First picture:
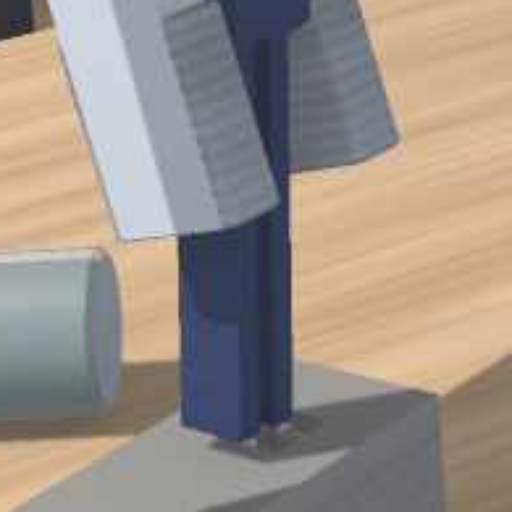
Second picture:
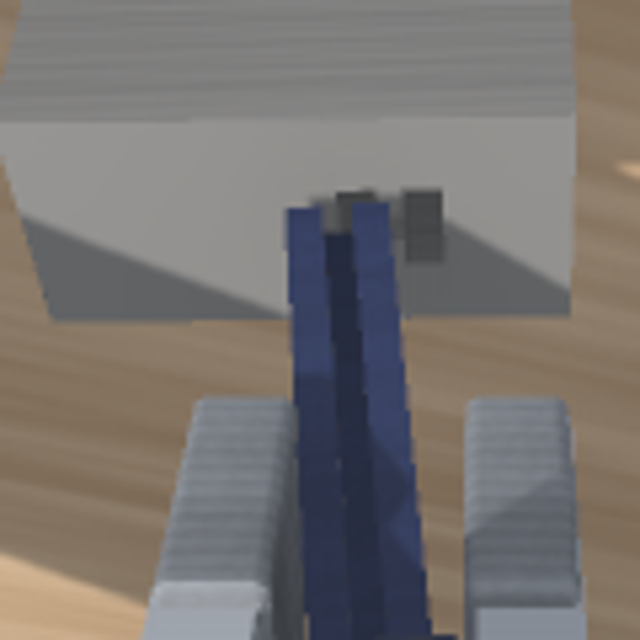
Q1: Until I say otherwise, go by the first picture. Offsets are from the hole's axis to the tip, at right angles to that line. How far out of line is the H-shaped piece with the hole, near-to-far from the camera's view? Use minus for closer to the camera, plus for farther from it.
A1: -2.2 mm
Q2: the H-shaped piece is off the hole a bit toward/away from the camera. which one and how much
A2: toward, 2.2 mm
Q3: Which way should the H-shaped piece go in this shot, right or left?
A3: It should go right.
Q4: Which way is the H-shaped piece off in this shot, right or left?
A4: It's off to the left.
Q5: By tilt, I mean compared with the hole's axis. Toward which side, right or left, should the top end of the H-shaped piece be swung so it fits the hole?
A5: left
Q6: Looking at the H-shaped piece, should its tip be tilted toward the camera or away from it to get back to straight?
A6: away
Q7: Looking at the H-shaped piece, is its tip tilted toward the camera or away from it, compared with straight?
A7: toward
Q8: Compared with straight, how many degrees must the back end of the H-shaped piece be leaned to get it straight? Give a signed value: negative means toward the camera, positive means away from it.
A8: -4°
